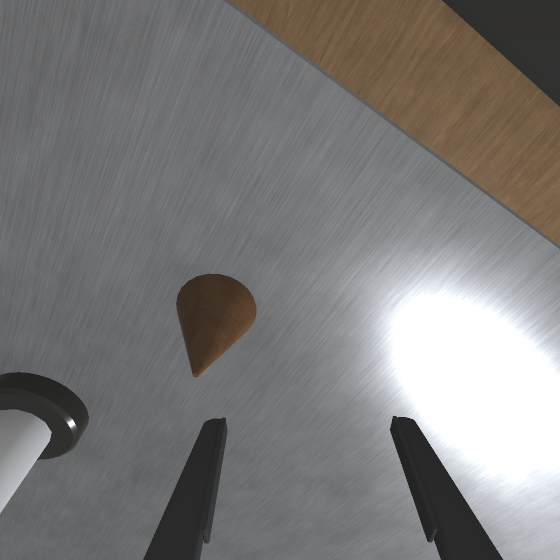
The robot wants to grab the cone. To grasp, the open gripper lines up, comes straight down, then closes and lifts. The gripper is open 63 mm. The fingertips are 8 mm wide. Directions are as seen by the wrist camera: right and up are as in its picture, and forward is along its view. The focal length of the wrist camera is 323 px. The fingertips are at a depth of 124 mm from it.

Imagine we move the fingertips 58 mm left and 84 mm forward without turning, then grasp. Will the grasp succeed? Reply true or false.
false
